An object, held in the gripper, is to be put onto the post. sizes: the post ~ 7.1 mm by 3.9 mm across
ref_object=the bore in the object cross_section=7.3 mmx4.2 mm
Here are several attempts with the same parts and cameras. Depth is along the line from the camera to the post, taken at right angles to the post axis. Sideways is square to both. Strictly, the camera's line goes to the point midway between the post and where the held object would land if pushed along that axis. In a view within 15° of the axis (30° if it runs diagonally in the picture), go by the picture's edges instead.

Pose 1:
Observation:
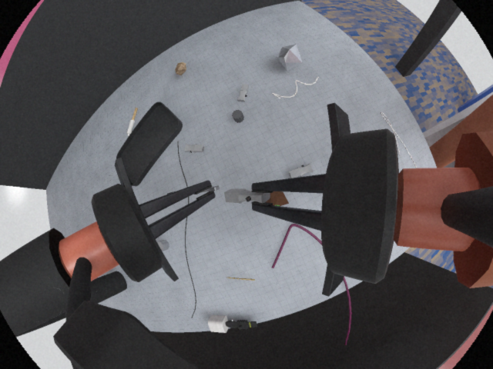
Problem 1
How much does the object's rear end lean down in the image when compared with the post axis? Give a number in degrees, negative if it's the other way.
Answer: 7
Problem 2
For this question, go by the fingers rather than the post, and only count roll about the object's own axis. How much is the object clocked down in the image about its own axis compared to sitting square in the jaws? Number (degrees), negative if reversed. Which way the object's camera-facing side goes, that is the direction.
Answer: 14
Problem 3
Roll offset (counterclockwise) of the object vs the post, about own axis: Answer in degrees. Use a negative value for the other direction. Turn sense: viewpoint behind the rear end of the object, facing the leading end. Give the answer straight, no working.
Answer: 1
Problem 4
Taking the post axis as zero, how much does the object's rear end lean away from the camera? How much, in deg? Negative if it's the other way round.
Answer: 6
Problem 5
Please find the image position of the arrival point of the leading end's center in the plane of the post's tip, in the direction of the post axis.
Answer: (219, 196)
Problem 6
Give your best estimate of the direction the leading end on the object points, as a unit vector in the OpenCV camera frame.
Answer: [-0.85, 0.00, 0.53]

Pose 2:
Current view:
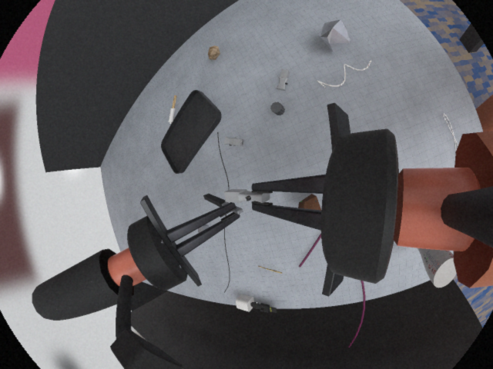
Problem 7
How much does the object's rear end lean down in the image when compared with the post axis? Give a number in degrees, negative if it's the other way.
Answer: -14
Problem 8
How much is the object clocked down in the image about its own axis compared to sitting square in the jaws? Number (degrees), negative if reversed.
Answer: 9
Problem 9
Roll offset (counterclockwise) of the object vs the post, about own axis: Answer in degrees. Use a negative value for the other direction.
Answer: -12
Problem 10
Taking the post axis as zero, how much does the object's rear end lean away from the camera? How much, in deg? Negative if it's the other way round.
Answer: 22
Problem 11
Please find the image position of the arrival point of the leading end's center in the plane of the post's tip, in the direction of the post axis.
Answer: (226, 194)
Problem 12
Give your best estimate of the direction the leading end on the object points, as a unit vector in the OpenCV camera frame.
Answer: [-0.85, 0.00, 0.53]

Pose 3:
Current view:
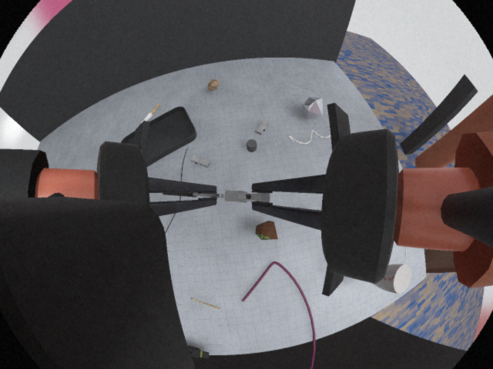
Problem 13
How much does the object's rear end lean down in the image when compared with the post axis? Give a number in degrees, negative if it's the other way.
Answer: 0
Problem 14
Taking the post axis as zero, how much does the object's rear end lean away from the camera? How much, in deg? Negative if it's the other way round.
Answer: 0
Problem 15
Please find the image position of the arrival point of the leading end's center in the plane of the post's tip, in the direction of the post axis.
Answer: (222, 195)
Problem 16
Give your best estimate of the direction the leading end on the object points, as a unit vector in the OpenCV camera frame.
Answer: [-0.85, 0.00, 0.53]

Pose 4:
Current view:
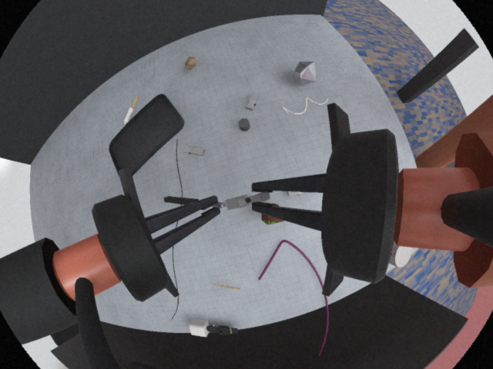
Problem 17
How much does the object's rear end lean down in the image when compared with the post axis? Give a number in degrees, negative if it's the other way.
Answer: -13
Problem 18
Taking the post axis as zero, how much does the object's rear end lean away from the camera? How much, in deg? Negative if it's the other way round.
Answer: -5
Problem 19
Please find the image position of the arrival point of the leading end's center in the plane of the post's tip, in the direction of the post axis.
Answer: (225, 203)
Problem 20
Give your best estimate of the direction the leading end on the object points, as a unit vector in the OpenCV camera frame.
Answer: [-0.79, 0.24, 0.57]

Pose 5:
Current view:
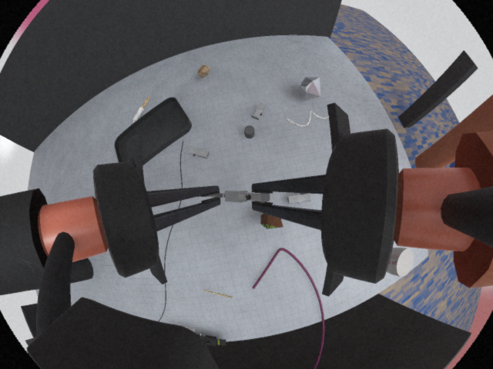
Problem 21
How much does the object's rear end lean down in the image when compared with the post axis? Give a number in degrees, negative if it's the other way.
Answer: 0
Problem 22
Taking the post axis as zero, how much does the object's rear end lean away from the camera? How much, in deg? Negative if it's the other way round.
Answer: 0
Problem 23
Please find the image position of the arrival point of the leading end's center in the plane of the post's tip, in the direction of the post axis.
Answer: (225, 195)
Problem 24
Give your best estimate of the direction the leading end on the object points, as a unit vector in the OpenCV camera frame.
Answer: [-0.85, 0.00, 0.53]

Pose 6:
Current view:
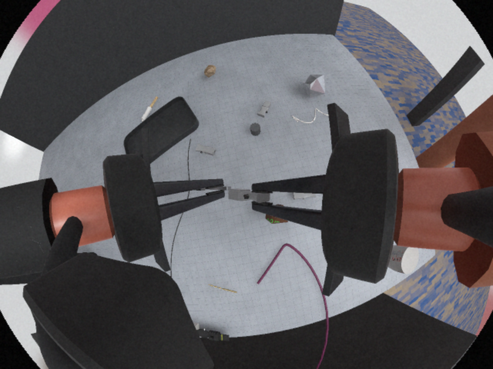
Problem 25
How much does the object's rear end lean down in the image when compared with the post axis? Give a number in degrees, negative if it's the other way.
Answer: 3
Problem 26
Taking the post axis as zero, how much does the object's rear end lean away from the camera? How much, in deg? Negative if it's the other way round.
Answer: -11
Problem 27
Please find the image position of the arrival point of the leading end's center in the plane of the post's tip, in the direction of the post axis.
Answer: (229, 193)
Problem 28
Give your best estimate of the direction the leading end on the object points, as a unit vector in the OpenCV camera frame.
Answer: [-0.69, -0.05, 0.72]

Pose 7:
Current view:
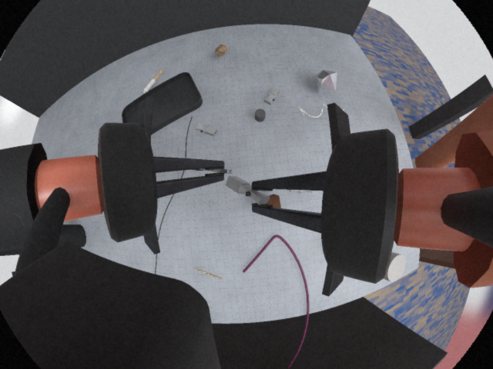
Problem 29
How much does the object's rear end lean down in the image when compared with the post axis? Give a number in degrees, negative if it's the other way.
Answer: 17
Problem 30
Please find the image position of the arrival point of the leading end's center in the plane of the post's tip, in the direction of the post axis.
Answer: (228, 180)
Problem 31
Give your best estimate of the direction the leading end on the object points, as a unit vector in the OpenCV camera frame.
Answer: [-0.76, -0.44, 0.48]

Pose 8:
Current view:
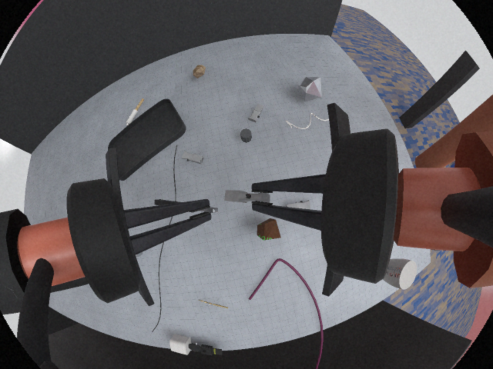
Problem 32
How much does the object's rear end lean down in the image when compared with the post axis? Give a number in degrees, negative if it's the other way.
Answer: 0
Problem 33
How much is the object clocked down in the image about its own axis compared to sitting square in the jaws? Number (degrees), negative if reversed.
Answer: -12
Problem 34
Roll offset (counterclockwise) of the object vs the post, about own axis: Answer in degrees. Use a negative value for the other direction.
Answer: -12
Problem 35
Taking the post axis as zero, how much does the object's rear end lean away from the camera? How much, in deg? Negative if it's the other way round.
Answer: 0
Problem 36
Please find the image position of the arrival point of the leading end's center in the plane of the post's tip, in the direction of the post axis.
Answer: (228, 196)
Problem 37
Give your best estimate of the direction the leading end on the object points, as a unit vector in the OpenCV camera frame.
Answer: [-0.85, 0.00, 0.53]
